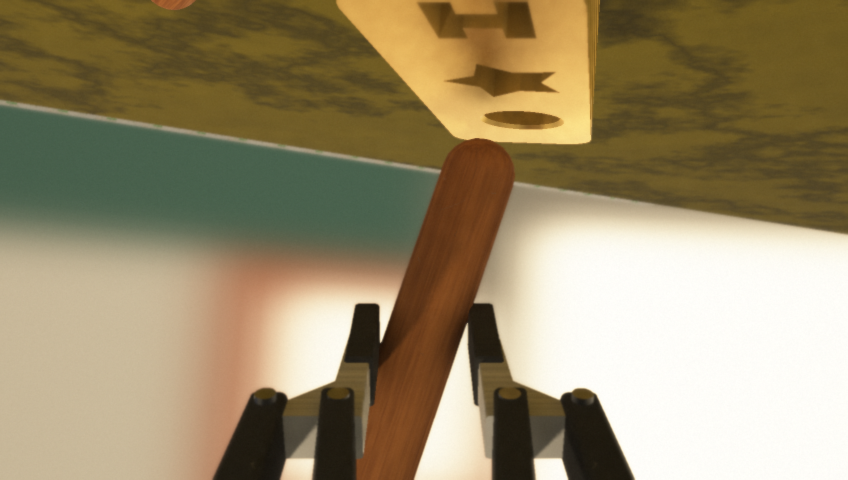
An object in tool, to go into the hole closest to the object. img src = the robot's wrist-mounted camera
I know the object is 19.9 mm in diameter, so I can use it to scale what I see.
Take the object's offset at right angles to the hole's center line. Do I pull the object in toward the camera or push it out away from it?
Pull it in toward the camera, 3.2 mm.
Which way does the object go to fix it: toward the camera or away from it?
Toward the camera, 3.2 mm.
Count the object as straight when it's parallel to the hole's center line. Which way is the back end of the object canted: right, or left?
It's canted left.
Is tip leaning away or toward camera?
away
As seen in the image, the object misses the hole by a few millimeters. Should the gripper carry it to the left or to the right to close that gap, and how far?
To the right, 8.2 mm
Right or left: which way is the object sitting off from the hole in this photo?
left
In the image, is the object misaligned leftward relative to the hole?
Yes
